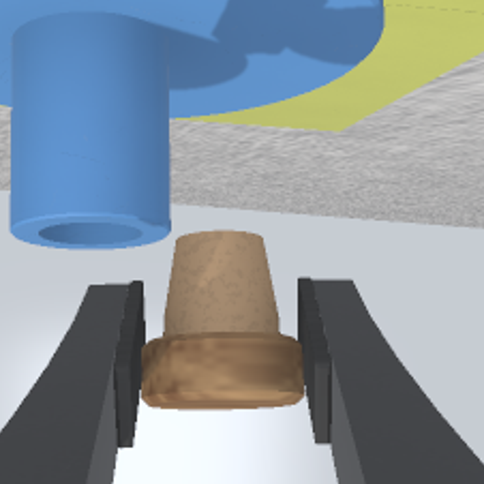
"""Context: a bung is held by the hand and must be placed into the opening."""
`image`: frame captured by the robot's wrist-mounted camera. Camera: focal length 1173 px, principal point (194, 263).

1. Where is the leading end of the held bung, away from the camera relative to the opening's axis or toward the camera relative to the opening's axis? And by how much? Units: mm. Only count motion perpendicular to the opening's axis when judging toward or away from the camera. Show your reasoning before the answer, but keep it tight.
Leading end at (219, 239), opening at (90, 234)
Gap along the axis ≈ 5.5 mm
Pushed straight in, it lands at (218, 202)
Its miss has a component of 30.2 px toward the camera
Scale that way ≈ 1.51 px/mm
Offset = 30.2 / 1.51 = 20.0 mm
=> Toward, 20.0 mm
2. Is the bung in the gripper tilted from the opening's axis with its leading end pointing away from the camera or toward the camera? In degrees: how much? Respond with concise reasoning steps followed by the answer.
If it were straight, the bung would be seen about 78° from end-on
It's seen about 78° from end-on
Its tail end leans 78 - 78 = 0°
=> 0°
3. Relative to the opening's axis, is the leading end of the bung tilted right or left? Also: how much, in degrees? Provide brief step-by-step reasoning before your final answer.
Leading end at (219, 239)
20 mm back along its center line: (222, 381)
If it were straight, that would be at (222, 381)
The difference has a component of 0.0 px right
At about 7.21 px/mm, that's 0.0 / 7.21 = 0.0 mm
Its tail end leans asin(0.0 / 20) = 0° that way
=> 0°
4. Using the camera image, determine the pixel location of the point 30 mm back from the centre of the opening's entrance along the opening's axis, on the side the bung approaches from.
(90, 424)
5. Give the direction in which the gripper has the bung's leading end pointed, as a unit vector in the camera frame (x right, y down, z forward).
[-0.02, -0.98, 0.19]
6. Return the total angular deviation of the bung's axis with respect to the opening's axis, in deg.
0°
